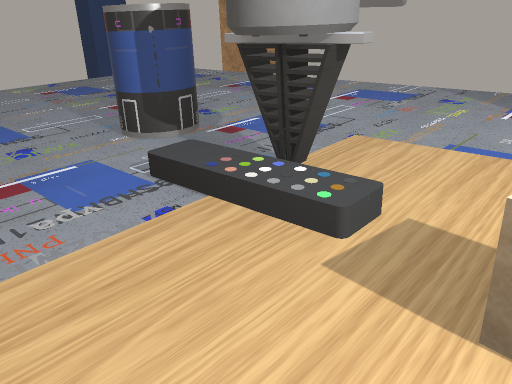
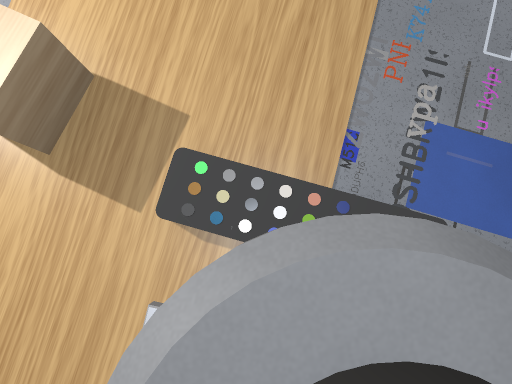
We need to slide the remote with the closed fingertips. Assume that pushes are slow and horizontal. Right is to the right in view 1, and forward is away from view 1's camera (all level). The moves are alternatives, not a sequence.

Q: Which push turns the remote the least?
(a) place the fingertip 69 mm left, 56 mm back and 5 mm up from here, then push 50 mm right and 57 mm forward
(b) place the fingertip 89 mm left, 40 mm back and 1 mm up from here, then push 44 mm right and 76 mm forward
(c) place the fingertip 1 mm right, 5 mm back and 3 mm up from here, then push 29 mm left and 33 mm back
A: (c)

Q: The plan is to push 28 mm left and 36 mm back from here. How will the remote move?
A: It slides along with almost no turn.

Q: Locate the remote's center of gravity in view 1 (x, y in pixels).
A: [250, 178]
